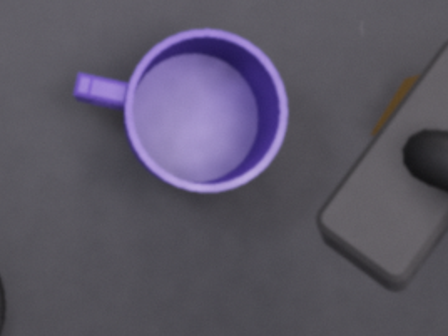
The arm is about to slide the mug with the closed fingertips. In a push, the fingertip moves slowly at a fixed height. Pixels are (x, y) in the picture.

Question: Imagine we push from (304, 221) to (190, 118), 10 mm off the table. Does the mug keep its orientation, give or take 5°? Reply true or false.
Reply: true
